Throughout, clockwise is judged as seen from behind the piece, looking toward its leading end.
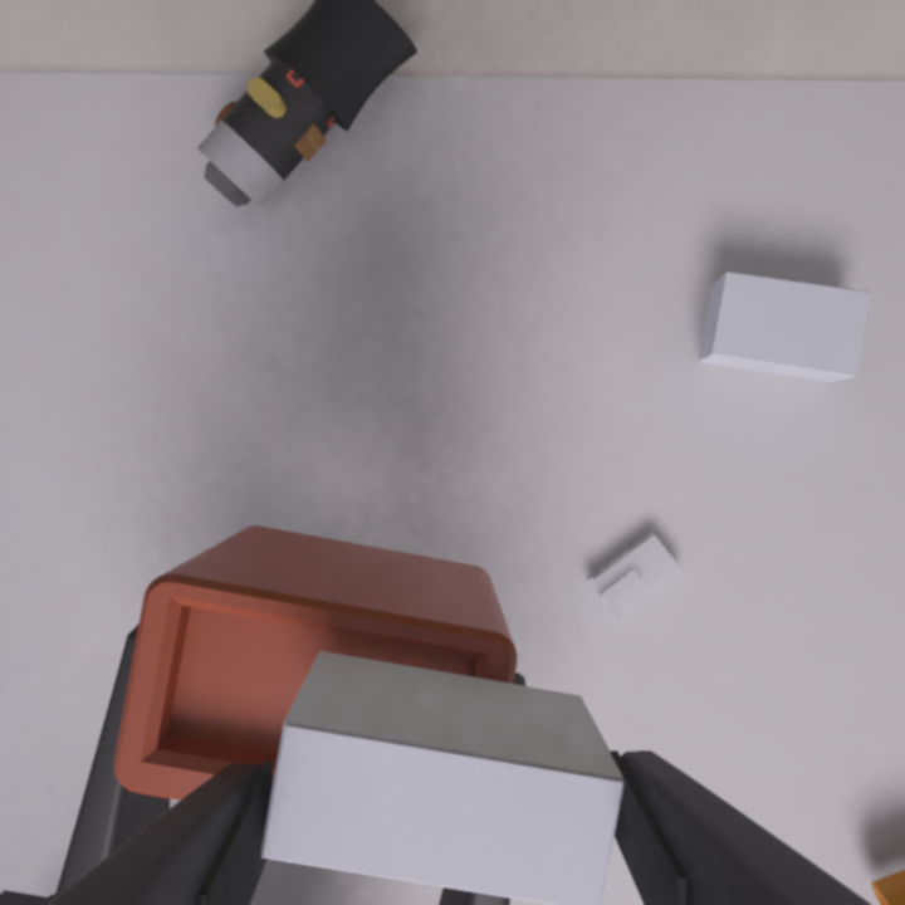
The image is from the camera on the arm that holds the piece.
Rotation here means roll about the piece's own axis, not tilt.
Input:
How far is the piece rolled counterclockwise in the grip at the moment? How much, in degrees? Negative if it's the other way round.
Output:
-11

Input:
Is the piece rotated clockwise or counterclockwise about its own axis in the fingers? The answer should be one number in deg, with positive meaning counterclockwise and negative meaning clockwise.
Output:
-11
